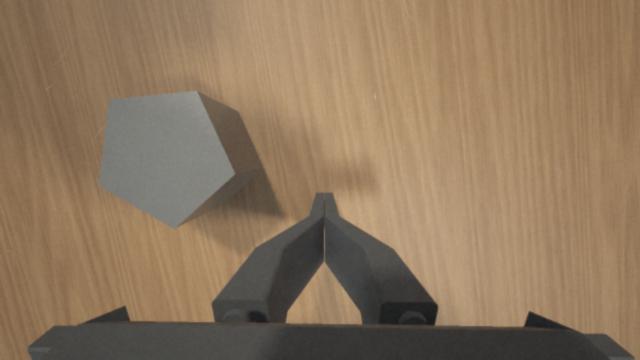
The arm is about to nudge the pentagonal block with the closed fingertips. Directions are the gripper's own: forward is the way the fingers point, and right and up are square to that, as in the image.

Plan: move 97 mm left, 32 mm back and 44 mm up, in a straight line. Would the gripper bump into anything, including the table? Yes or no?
Yes

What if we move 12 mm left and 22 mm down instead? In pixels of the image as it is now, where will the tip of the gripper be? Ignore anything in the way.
(302, 247)

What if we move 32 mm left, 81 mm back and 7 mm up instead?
(157, 359)
